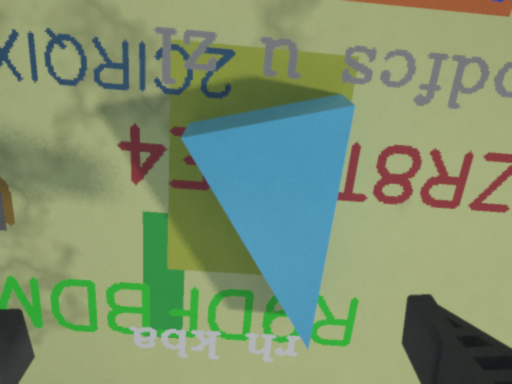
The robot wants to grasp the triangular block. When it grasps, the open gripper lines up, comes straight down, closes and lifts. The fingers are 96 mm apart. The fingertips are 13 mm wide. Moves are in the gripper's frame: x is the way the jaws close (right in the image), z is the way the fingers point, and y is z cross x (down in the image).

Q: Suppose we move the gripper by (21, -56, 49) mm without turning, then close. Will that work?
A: No

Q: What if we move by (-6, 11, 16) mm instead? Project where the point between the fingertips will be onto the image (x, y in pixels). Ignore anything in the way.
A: (201, 322)
